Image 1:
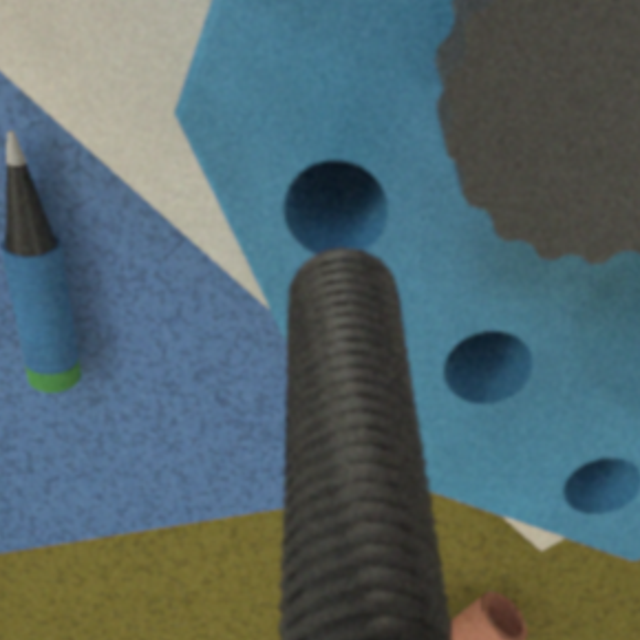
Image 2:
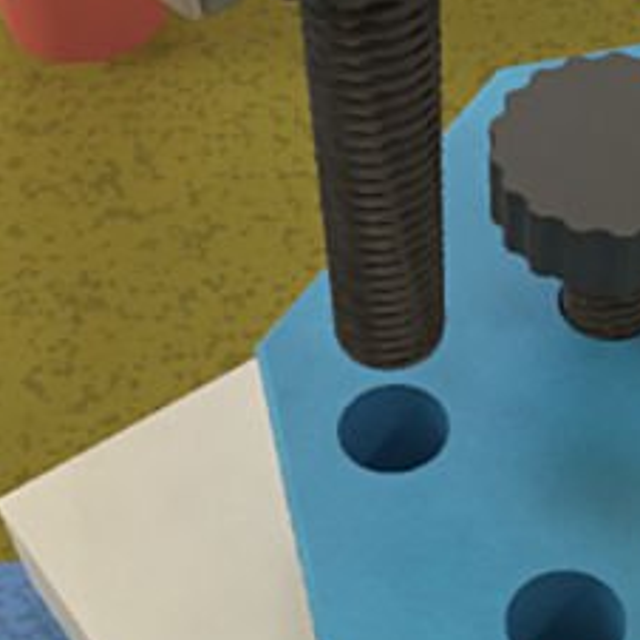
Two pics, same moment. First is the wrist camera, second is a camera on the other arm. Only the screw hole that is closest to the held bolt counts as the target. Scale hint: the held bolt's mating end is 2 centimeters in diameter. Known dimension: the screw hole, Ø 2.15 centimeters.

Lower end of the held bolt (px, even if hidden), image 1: (343,294)
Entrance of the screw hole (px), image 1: (336,211)
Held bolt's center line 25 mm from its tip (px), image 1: (349,383)
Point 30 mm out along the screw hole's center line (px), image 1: (334,285)
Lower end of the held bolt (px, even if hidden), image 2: (389,328)
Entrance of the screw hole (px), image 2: (393,428)
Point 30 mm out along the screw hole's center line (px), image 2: (382,324)
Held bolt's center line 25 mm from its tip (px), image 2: (384,233)
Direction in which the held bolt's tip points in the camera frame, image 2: [-0.03, 0.56, 0.83]
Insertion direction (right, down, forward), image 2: [0.01, 0.59, 0.81]
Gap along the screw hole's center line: 30.8 mm
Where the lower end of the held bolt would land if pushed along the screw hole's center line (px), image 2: (400,434)
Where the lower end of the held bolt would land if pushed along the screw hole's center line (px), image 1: (343,217)
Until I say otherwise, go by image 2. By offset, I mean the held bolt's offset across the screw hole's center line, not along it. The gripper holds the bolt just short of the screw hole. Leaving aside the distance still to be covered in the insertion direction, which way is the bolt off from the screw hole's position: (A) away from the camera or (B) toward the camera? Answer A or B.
B
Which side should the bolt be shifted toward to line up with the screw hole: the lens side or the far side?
the far side
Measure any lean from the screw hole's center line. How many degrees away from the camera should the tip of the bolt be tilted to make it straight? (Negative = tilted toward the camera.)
-3°
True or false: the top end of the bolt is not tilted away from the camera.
True
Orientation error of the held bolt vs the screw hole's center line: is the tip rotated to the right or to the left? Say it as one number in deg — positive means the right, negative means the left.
-1
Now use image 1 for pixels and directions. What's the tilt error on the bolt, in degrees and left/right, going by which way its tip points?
2° left
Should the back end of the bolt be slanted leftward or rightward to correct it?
It should be slanted leftward.
